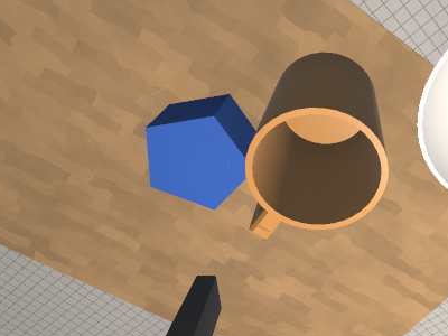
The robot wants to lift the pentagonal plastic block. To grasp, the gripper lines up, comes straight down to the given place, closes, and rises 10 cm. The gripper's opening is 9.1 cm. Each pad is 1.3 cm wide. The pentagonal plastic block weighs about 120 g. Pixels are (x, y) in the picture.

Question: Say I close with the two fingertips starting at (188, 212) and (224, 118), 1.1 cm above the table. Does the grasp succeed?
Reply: No.
